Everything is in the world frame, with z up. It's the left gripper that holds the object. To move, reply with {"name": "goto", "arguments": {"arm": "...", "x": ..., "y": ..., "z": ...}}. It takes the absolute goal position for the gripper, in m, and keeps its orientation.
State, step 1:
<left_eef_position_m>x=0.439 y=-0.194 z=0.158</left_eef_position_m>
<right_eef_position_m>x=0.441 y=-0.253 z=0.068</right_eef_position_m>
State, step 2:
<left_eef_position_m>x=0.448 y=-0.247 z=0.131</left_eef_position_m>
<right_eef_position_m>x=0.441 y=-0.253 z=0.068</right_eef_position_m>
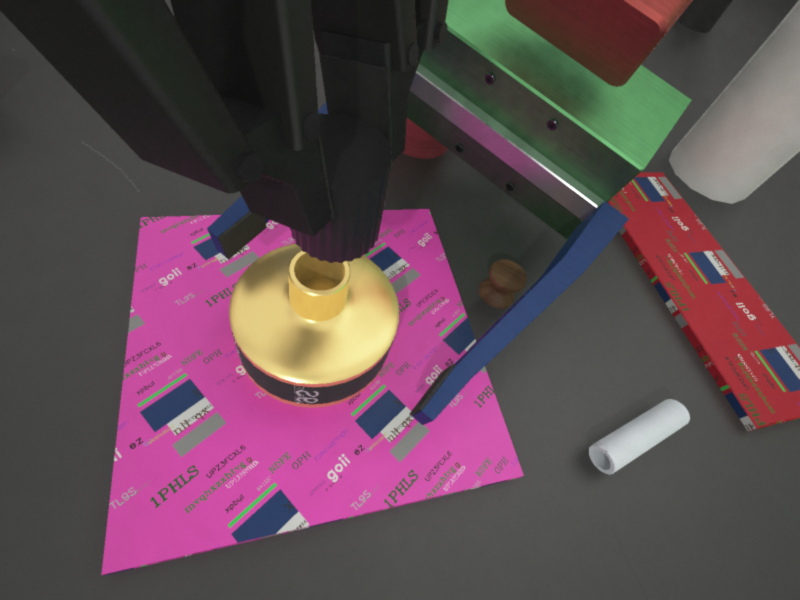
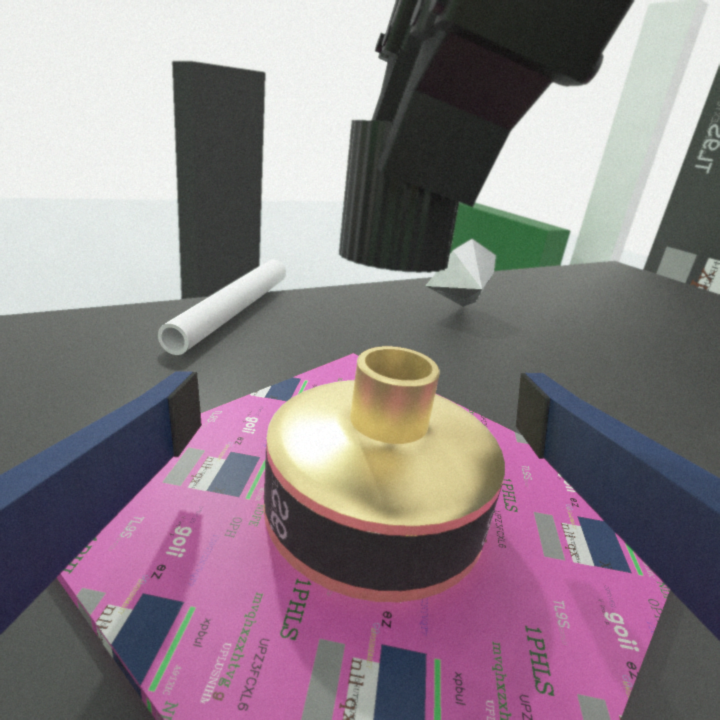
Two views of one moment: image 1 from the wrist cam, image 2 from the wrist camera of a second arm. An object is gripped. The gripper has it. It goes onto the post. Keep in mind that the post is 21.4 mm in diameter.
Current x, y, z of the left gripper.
x=0.448 y=-0.247 z=0.131
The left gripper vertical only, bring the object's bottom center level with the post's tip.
{"name": "goto", "arguments": {"arm": "left", "x": 0.448, "y": -0.247, "z": 0.104}}
